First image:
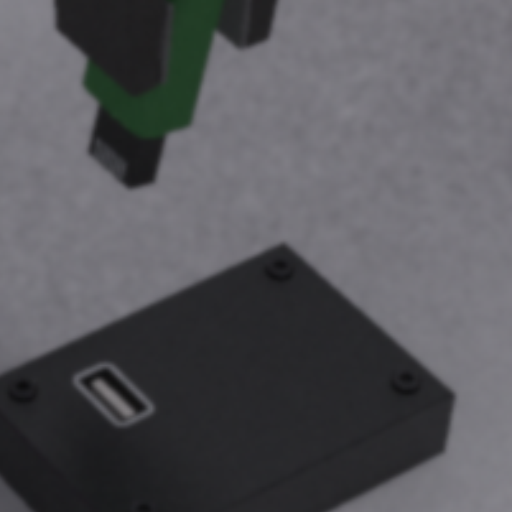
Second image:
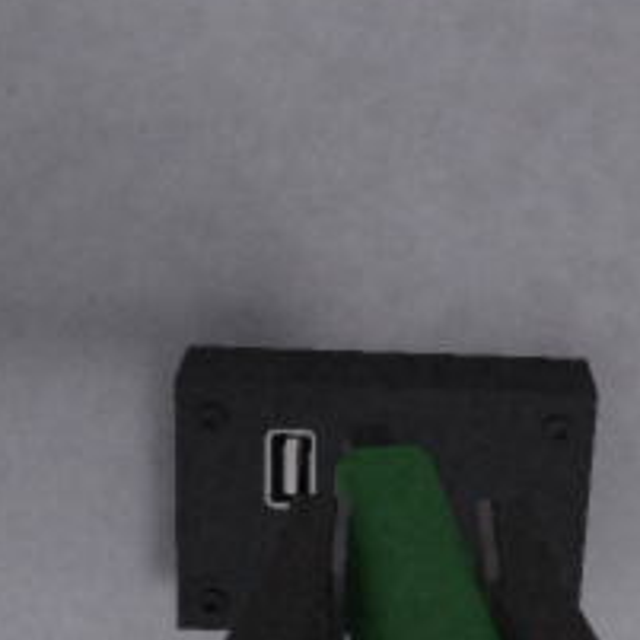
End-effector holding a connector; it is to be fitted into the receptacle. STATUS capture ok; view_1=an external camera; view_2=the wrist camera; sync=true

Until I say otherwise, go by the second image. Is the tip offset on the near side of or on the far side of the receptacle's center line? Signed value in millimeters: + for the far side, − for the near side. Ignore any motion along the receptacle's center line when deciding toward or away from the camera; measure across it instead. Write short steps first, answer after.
The second image: tip at (367, 462), receptacle at (290, 469)
The first image: tip at (120, 167), receptacle at (113, 394)
Let g be the gap along the axis, d the offset away from the second image's camera, and s the offset to the right in the second image
s ≈ 10.0 mm
In the second image it looks -2.1 mm out along the axis: 0.48 g + 0.88 d - 0.05 s = -2.1
In the first image it looks 34.1 mm out along the axis: 0.71 g - 0.58 d + 0.41 s = 34.1
Solving: g = 28.2 mm, d = -17.2 mm
So: -17.2

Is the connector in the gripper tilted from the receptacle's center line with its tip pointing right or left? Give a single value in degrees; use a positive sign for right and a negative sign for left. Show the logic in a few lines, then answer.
Tip at (367, 462)
30 mm back along its center line: (408, 605)
If it were straight, that would be at (358, 606)
The difference has a component of 49.2 px right
At about 9.94 px/mm, that's 49.2 / 9.94 = 4.9 mm
Its back end leans asin(4.9 / 30) = 9° that way, so its tip points left
So: -9

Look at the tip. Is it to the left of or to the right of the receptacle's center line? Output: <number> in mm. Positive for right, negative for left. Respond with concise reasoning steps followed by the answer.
Tip at (367, 462), receptacle at (290, 469)
Gap along the axis ≈ 28.2 mm
Pushed straight in, it lands at (372, 368)
Its miss has a component of 69.5 px right
Scale that way ≈ 6.94 px/mm
Offset = 69.5 / 6.94 = 10.0 mm
So: 10.0
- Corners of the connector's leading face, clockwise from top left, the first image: (85, 152), (113, 144), (156, 183), (128, 192)
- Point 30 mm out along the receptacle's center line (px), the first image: (126, 248)
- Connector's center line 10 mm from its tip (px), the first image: (134, 113)
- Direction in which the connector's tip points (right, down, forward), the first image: [-0.14, 0.79, 0.60]
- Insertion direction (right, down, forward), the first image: [0.00, 0.74, 0.68]
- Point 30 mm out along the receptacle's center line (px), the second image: (270, 585)
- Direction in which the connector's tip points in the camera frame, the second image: [-0.18, -0.28, 0.94]
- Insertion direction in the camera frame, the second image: [-0.02, -0.28, 0.96]
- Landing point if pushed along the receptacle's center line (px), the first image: (109, 304)

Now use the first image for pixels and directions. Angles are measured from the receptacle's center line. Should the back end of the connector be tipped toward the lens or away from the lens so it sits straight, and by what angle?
Toward the lens, 6°

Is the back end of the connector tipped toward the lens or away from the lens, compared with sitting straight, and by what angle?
Away from the lens, 6°
